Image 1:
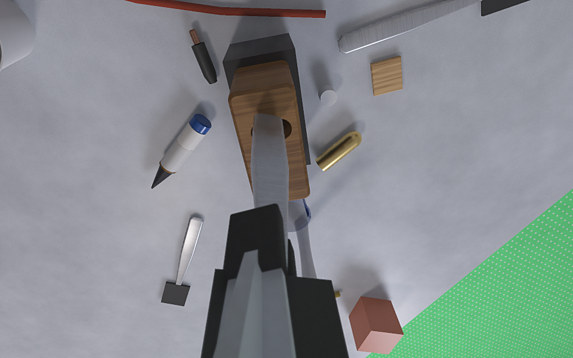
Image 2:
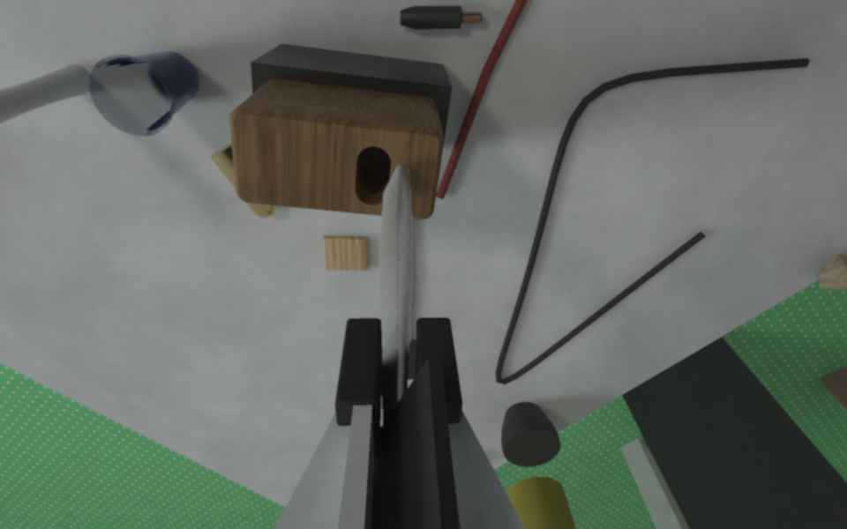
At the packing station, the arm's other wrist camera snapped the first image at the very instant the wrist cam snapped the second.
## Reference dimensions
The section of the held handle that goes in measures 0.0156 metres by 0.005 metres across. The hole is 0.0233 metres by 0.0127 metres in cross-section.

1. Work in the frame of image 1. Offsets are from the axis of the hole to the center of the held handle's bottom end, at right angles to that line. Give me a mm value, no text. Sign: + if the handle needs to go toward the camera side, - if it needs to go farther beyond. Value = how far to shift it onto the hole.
-9
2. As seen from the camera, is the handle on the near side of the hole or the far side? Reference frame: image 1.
near
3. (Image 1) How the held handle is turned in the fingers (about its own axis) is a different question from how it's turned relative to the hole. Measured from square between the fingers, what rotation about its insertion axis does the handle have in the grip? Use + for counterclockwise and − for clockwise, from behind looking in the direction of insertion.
-26.1°
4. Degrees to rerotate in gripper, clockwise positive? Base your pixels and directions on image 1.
-26.1°
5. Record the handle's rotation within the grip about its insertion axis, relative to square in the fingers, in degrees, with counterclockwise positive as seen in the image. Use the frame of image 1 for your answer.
-26.1°
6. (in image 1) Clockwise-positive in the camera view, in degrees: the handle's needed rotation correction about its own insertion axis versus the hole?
-20.5°
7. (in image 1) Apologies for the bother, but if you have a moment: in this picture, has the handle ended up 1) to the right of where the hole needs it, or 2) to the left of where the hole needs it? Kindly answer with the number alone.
2
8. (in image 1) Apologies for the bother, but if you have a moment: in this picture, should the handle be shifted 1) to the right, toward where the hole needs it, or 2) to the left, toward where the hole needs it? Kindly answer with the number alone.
1
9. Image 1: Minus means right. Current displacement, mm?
2 mm
